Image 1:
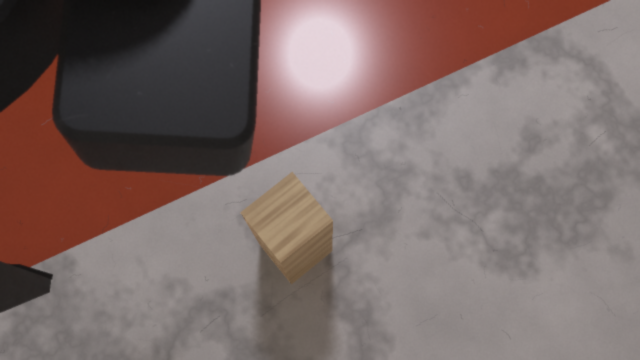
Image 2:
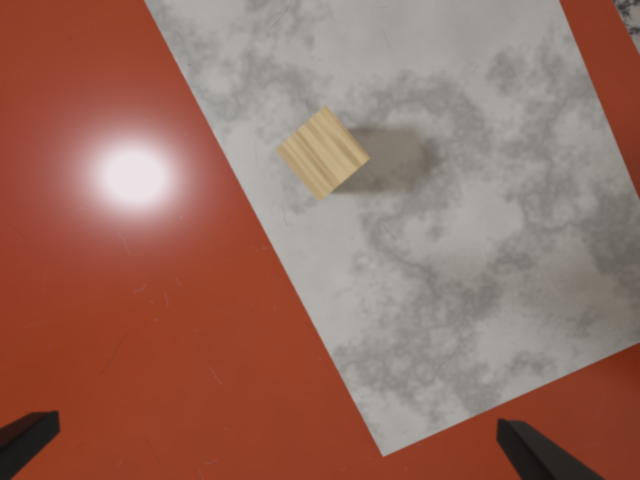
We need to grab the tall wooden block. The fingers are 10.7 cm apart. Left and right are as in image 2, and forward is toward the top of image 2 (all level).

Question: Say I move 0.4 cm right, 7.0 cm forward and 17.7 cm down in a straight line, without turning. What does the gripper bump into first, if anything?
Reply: Nothing
